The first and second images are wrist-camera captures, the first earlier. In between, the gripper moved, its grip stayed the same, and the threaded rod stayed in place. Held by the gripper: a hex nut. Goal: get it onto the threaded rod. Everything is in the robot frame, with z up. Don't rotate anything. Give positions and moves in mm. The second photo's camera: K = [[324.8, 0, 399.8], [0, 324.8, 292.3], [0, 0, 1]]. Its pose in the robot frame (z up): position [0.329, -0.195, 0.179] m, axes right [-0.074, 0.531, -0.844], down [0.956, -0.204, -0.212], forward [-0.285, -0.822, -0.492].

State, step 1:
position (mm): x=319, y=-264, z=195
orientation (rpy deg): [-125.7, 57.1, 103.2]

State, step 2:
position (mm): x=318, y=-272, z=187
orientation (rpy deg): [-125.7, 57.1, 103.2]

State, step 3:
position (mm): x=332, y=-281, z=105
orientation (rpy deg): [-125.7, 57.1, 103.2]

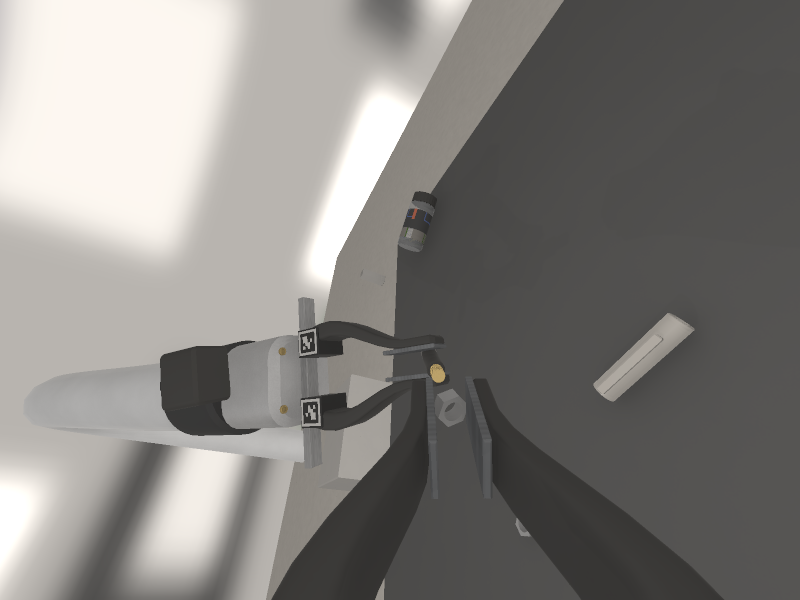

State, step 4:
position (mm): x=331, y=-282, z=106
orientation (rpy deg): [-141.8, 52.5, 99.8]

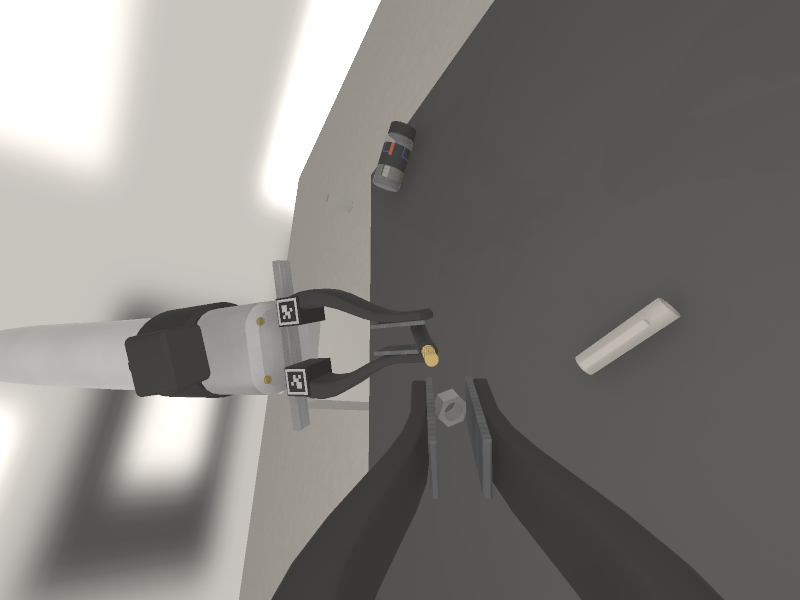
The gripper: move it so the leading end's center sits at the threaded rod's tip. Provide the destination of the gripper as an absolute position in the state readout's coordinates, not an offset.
x=315, y=-305, z=95
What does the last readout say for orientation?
[-141.8, 52.5, 99.8]
